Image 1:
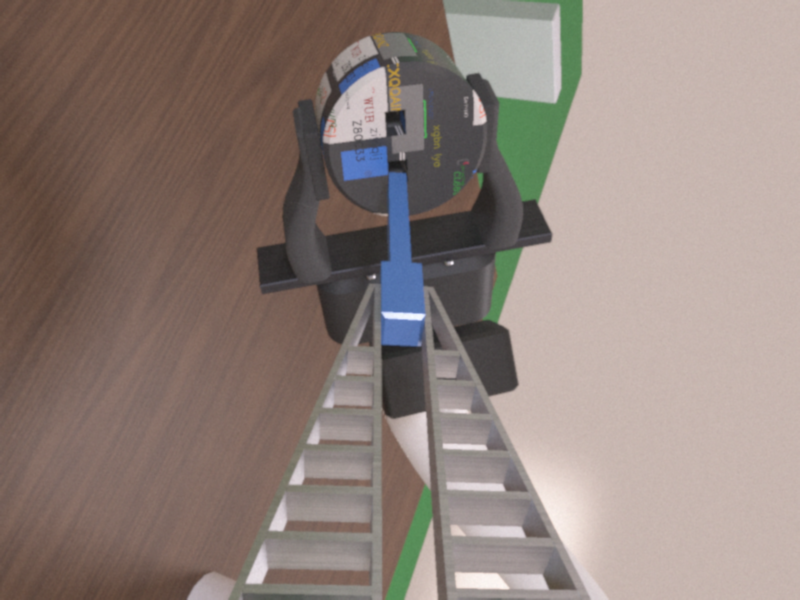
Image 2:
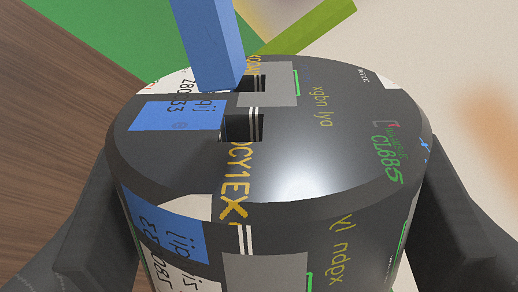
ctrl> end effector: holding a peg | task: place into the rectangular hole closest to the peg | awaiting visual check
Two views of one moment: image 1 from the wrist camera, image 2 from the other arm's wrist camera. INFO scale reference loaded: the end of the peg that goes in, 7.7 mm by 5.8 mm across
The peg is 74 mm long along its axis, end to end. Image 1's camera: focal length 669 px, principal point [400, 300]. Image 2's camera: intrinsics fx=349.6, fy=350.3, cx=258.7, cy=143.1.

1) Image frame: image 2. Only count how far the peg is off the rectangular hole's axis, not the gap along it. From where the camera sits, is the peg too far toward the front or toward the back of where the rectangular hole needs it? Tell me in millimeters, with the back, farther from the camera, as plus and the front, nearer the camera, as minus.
+0.8 mm
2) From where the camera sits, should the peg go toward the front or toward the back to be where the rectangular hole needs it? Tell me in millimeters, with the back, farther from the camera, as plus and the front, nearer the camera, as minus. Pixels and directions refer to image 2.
-0.8 mm
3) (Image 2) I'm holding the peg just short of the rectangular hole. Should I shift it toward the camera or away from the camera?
I should shift it toward the camera.
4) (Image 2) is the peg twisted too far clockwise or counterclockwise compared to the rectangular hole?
clockwise
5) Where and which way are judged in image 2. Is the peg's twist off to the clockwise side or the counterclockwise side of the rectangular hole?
clockwise
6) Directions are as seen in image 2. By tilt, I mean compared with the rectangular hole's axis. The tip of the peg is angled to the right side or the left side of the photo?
It is angled to the right side.
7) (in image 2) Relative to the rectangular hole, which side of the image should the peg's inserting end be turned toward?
Left
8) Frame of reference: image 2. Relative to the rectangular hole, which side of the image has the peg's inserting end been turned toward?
Right
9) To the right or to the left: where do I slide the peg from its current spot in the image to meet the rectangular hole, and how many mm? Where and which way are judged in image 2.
To the right, 2.0 mm
